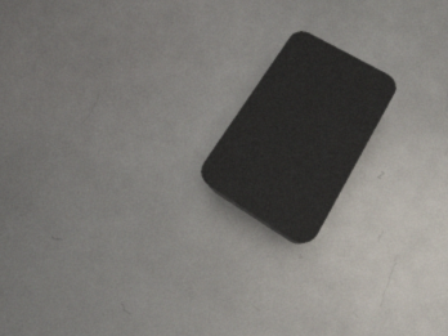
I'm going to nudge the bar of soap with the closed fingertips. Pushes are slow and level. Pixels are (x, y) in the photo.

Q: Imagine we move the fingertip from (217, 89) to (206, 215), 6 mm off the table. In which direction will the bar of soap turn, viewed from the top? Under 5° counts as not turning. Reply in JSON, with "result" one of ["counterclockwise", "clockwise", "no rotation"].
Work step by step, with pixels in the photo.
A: In the photo, it goes mostly down.
The center of mass is at (300, 134). Projected to the push's height, it's at (299, 138).
The push's line passes left of the center of mass.
Pushing down, left of the center of mass, turns it counterclockwise.
Answer: {"result": "counterclockwise"}
